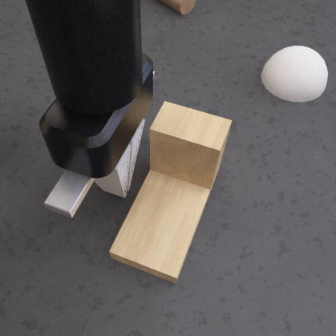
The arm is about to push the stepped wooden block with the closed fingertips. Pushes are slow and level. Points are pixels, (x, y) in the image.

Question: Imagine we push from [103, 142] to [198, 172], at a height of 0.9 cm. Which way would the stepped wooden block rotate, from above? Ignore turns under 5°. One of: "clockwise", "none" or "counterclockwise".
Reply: clockwise
